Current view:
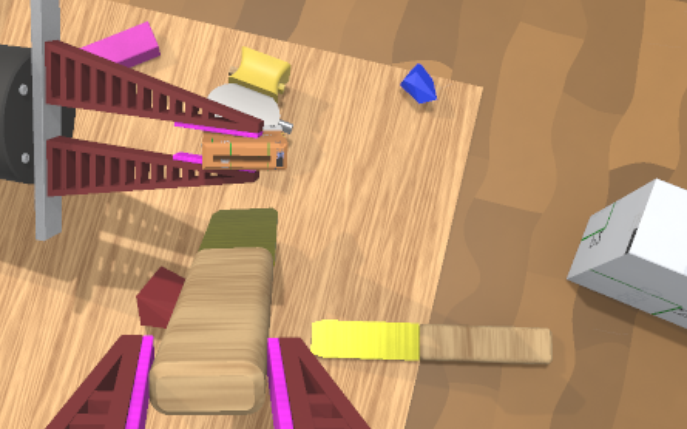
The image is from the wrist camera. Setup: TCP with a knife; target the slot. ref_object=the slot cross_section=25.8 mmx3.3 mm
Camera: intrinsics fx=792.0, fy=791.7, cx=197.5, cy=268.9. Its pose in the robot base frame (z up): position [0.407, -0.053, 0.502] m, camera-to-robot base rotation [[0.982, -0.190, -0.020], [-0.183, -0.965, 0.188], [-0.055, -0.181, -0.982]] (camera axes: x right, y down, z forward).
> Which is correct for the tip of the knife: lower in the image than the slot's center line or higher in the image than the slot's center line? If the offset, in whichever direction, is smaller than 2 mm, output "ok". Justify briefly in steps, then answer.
Tip at [246, 209], slot at [242, 159]
Gap along the axis ≈ 60.4 mm
Pushed straight in, it lands at [241, 170]
Its miss has a component of 11.5 px down in the image
Scale that way ≈ 2.2 px/mm
Offset = 11.5 / 2.2 = 5.2 mm
Final answer: Lower
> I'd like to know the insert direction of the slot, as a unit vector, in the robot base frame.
[0.07, 0.52, -0.85]
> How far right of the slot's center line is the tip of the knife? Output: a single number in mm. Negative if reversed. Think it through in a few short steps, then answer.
Tip at [246, 209], slot at [242, 159]
Gap along the axis ≈ 60.4 mm
Pushed straight in, it lands at [241, 170]
Its miss has a component of 0.5 px left
Scale that way ≈ 2.24 px/mm
Offset = 0.5 / 2.24 = 0.2 mm
Final answer: -0.2
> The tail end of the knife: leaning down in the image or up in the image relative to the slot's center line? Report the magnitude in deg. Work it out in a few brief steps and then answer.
Tip at [246, 209]
50 mm back along its center line: [237, 247]
If it were straight, that would be at [251, 255]
The difference has a component of 7.9 px up in the image
At about 2.97 px/mm, that's 7.9 / 2.97 = 2.7 mm
Its tail end leans asin(2.7 / 50) = 3° that way, so its tip points down in the image
Final answer: 3° up
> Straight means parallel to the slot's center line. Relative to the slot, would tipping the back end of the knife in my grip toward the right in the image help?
Yes
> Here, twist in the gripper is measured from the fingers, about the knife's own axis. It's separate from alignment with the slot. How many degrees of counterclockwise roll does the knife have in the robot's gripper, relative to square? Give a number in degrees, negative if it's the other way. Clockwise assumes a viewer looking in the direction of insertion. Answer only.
4
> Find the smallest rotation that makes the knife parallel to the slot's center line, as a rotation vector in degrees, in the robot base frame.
[4, 4, 3]
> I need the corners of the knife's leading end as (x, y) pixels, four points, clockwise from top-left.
[220, 209], [272, 207], [272, 209], [220, 211]
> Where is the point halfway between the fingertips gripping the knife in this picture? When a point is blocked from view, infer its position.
[210, 351]
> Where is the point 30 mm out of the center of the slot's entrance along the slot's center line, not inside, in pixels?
[244, 175]
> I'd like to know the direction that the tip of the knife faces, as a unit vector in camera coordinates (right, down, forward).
[0.11, -0.31, 0.94]
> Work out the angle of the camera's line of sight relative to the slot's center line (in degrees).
13
